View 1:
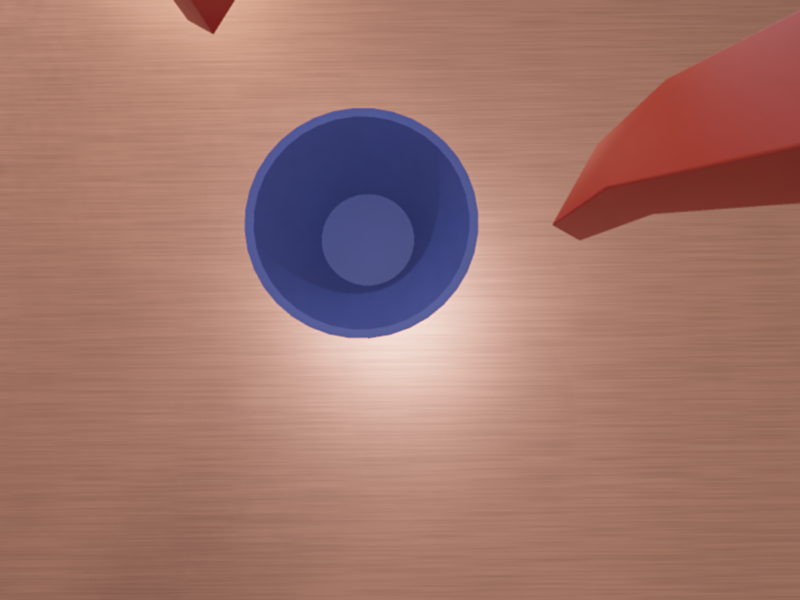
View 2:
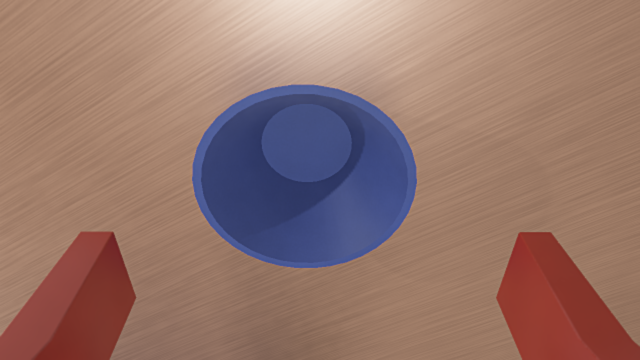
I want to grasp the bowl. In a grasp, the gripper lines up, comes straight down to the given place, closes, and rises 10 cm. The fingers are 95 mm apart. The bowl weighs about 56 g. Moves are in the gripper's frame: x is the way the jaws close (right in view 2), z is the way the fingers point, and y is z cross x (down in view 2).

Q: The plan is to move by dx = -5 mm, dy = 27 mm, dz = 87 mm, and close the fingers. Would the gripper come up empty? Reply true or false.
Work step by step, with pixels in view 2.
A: Open fingertips: (200, 167) and (411, 167)
Their height above the table: 17 mm
Way in: clear.
The fingers overlap it by 23 mm from their tips.
Width at the pads: 88 mm
Once gripped, the pads press on it head-on.
Weight: about 56 g
Center of mass: (306, 161), 4 mm horizontally from the middle of where it's gripped
The pads can hold that.
Answer: false
